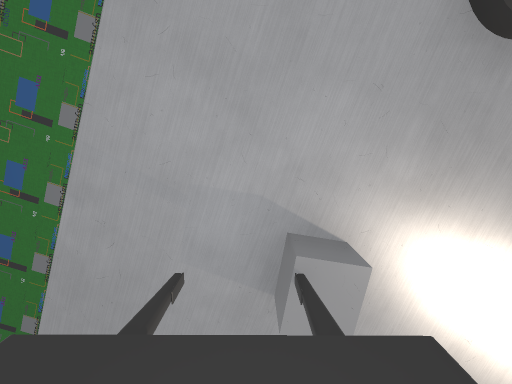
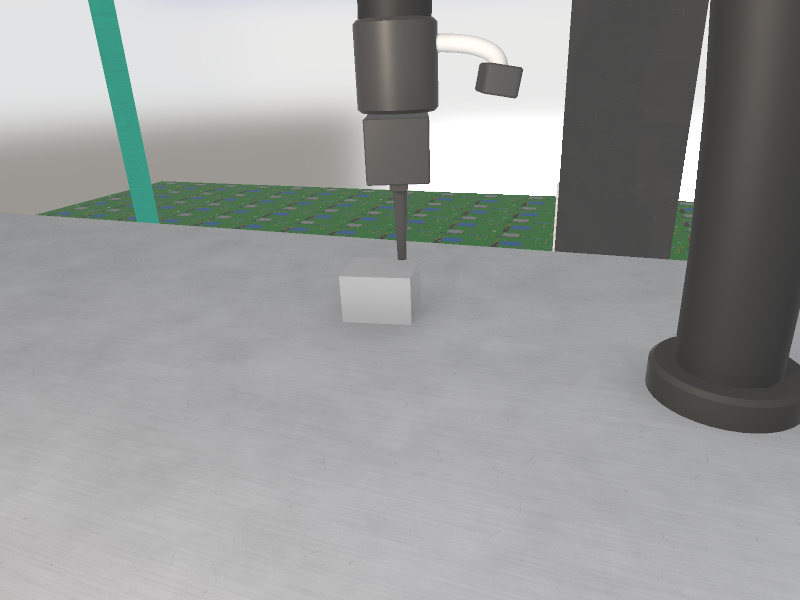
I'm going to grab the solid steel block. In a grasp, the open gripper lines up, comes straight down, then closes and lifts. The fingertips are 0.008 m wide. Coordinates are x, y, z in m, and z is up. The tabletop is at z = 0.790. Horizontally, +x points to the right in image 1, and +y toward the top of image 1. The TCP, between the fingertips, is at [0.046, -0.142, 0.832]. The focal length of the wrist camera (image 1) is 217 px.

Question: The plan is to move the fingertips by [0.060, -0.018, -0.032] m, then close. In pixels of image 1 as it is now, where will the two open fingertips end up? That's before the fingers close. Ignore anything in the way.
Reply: [272, 275] and [360, 275]

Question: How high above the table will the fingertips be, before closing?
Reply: 0.009 m

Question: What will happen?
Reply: It's held firmly, and lifts cleanly.
